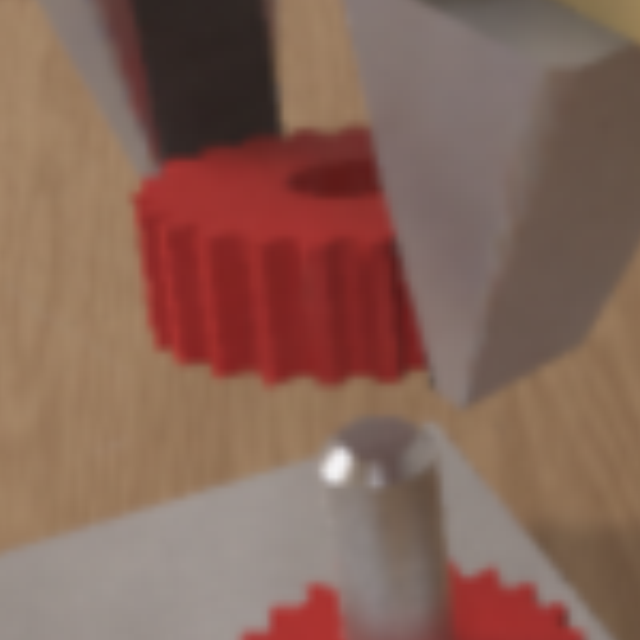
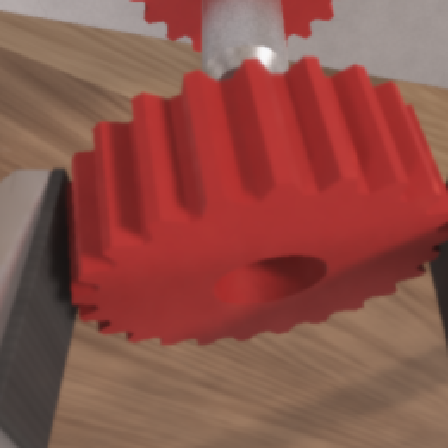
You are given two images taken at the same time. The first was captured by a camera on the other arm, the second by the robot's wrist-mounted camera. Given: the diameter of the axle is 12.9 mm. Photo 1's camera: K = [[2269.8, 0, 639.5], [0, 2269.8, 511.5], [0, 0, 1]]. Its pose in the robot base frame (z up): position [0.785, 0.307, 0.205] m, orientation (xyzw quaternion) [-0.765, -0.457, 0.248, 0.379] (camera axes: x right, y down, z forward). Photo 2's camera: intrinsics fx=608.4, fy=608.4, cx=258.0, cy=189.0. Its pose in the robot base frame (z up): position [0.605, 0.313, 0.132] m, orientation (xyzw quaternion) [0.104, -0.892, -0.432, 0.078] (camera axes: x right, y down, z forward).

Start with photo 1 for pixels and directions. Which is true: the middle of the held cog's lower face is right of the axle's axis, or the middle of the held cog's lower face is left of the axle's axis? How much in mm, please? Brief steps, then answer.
Leading end at (363,311), axle at (376,437)
Gap along the axis ≈ 16.1 mm
Pushed straight on, it lands at (379,438)
Its miss has a component of 2.9 px right
Scale that way ≈ 9.25 px/mm
Offset = 2.9 / 9.25 = 0.3 mm
=> 0.3 mm right
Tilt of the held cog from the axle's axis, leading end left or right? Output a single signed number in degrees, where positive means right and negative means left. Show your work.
Leading end at (363,311)
10 mm back along its center line: (355,219)
If it were straight, that would be at (353,227)
The difference has a component of 3.2 px right
At about 9.83 px/mm, that's 3.2 / 9.83 = 0.3 mm
Its tail end leans asin(0.3 / 10) = 2° that way, so its leading end points left
=> -2
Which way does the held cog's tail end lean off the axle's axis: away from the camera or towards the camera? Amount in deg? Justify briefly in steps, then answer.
If it were straight, the held cog would be seen about 59° from end-on
It's seen about 71° from end-on
Its tail end leans 71 - 59 = 12° away from the camera, so its leading end points towards the camera
=> 12° away
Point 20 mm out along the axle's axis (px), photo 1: (356,278)
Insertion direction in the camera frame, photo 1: [0.03, 0.81, 0.59]
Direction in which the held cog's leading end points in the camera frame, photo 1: [0.03, 0.91, 0.41]
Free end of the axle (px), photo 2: (246,90)
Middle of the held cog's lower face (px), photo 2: (247,177)
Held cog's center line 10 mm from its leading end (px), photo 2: (263,248)
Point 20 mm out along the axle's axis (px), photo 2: (252,201)
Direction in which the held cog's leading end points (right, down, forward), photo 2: [-0.20, -0.85, 0.49]
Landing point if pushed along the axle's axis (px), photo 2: (243,90)
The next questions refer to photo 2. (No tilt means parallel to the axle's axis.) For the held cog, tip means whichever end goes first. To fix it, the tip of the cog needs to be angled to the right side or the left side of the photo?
It needs to be angled to the right side.
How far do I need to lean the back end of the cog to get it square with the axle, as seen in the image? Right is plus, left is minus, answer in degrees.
-8°
